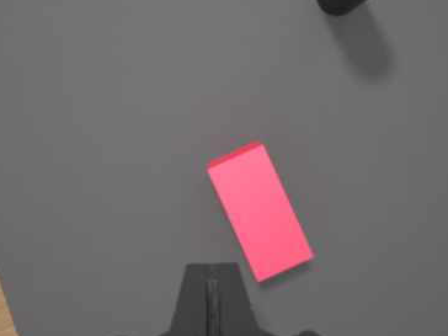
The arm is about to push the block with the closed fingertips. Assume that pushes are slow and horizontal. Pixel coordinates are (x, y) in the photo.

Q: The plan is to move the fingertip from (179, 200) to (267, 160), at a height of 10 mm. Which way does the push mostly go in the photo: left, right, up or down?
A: right

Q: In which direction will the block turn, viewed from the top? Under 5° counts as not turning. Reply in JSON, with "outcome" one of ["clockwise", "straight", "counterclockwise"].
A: {"outcome": "clockwise"}
